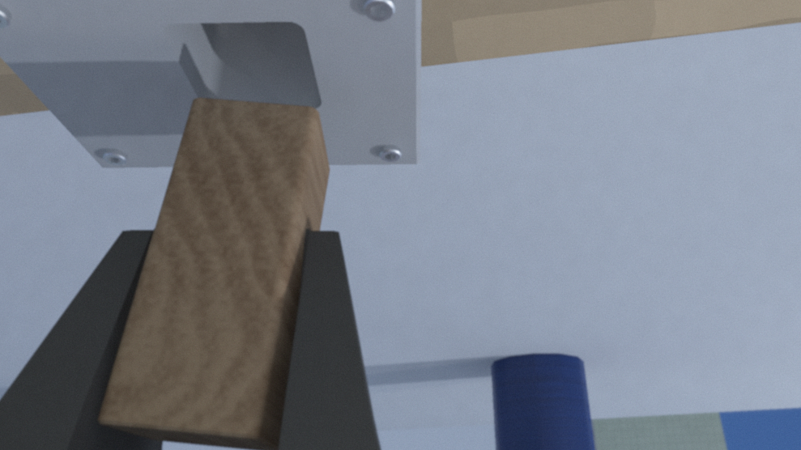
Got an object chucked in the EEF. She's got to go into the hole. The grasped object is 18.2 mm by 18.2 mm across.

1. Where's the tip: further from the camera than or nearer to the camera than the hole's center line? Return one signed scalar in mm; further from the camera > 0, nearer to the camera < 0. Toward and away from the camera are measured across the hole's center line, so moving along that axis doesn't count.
5.8
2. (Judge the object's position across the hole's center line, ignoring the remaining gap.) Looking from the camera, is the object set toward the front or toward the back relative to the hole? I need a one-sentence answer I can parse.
It is set toward the back.
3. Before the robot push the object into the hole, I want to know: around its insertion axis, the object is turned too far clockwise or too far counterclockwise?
Too far clockwise
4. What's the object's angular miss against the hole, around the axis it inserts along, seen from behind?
2 degrees clockwise
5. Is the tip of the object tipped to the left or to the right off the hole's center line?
Right
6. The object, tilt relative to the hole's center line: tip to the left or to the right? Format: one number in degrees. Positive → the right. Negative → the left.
5
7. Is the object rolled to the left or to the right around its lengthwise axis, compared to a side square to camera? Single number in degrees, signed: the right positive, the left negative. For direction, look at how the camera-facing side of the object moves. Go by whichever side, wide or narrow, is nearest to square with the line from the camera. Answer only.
-18
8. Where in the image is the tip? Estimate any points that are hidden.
(266, 137)
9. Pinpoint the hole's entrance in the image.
(248, 70)
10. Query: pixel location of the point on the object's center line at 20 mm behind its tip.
(240, 256)
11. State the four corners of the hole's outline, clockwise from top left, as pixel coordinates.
(158, 24), (302, 21), (323, 109), (205, 110)
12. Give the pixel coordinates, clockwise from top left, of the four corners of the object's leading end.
(190, 95), (318, 105), (331, 172), (223, 163)
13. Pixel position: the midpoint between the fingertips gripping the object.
(238, 238)
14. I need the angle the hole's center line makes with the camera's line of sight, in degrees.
52 degrees
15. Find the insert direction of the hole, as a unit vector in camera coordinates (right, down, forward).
[0.00, -0.90, 0.43]
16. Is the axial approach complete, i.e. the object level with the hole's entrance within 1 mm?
No
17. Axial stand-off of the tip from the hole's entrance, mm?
7.3 mm
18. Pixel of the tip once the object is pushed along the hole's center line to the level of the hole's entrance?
(271, 98)
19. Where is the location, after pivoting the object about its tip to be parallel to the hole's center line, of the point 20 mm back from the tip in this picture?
(252, 256)
